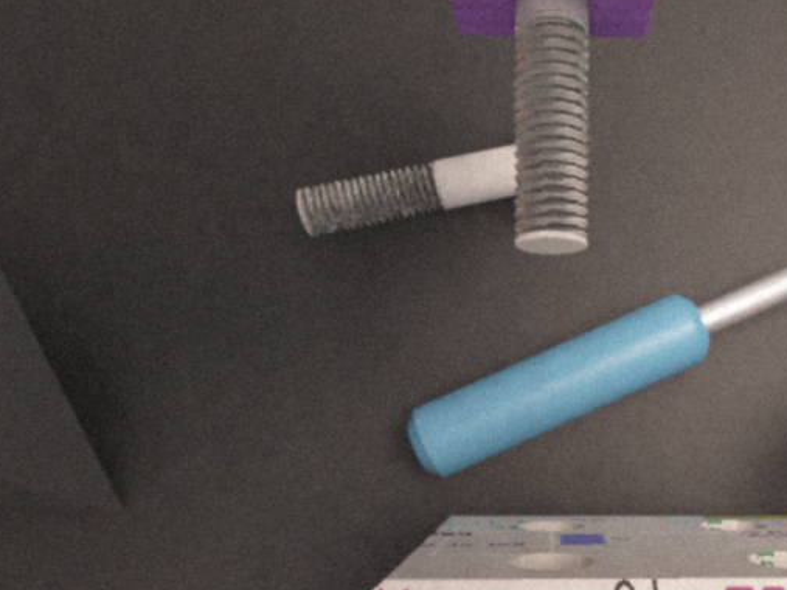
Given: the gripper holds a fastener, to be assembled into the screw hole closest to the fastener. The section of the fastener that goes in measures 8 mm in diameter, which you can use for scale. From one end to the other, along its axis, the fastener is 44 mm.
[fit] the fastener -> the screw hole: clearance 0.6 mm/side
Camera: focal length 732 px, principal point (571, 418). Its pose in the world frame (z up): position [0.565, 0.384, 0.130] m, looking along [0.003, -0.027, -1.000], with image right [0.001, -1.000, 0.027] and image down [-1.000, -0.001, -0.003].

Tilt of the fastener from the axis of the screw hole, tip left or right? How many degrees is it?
0 deg
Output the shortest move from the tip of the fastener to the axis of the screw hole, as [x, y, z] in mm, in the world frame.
[0.0, 0.0, 1.0]
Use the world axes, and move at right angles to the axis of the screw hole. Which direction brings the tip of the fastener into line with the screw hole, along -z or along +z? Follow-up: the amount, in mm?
+z, 1.0 mm
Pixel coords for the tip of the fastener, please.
(551, 246)
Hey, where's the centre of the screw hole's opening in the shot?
(551, 561)
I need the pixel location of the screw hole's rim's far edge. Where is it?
(551, 553)
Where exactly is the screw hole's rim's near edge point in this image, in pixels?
(551, 569)
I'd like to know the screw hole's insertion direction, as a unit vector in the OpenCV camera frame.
[0.00, 1.00, 0.00]
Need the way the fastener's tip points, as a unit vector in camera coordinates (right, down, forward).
[0.00, 1.00, -0.01]
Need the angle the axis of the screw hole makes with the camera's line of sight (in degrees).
79 deg
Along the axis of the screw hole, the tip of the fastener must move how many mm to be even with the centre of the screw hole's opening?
33.1 mm
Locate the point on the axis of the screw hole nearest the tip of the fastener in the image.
(551, 244)
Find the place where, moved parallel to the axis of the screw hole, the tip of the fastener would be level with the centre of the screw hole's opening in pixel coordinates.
(551, 559)
